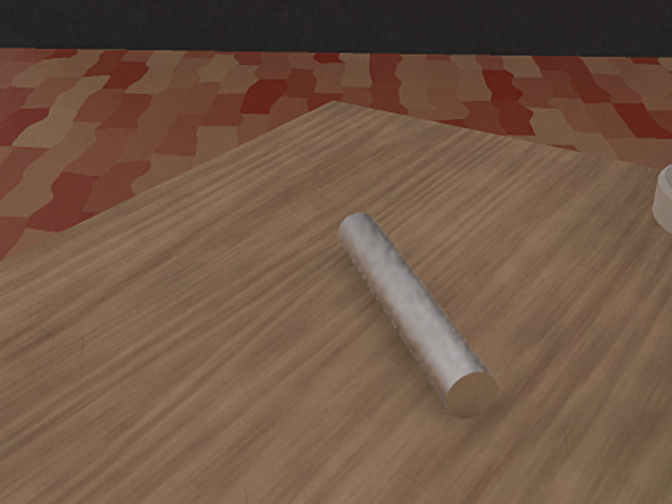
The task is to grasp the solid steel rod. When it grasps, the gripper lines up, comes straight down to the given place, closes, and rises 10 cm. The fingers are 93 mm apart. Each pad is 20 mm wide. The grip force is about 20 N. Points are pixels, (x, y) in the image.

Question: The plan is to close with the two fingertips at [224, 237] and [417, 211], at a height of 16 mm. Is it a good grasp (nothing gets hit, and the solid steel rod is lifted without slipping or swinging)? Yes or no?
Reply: No
